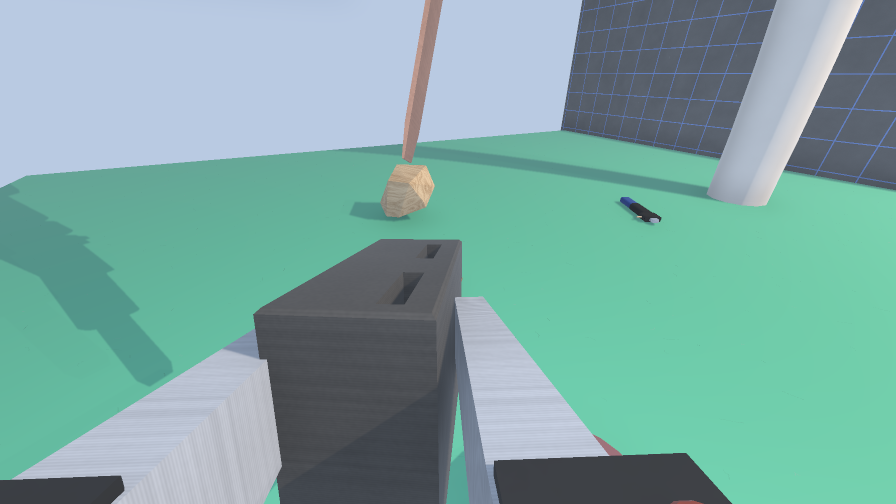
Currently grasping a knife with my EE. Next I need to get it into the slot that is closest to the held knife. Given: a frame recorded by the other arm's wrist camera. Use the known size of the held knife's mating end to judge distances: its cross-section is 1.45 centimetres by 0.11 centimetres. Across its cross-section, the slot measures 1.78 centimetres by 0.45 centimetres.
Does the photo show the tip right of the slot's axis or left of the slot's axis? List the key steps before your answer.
Tip at (406, 160), slot at (429, 250)
Gap along the axis ≈ 23.4 mm
Pushed straight in, it lands at (409, 250)
Its miss has a component of 19.9 px left
Scale that way ≈ 3.71 px/mm
Offset = 19.9 / 3.71 = 5.4 mm
So: left

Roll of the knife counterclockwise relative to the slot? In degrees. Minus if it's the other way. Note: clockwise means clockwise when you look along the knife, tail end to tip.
2

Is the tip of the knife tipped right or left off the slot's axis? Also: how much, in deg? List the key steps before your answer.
Tip at (406, 160)
30 mm back along its center line: (428, 34)
If it were straight, that would be at (402, 29)
The difference has a component of 26.2 px right
At about 4.21 px/mm, that's 26.2 / 4.21 = 6.2 mm
Its tail end leans asin(6.2 / 30) = 12° that way, so its tip points left
So: left, 12 degrees

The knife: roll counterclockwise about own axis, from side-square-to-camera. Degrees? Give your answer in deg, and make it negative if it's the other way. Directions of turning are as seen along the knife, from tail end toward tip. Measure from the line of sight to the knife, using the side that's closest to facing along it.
-11
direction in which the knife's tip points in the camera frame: [-0.20, 0.96, 0.17]
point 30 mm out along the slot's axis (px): (427, 133)
